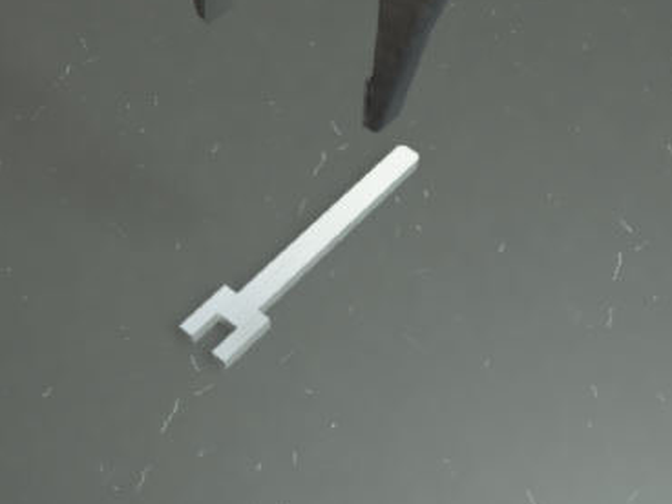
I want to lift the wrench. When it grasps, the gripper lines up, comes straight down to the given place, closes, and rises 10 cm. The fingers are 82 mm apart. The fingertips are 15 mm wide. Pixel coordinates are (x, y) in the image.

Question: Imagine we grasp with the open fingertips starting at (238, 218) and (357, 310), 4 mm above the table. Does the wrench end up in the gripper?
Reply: Yes
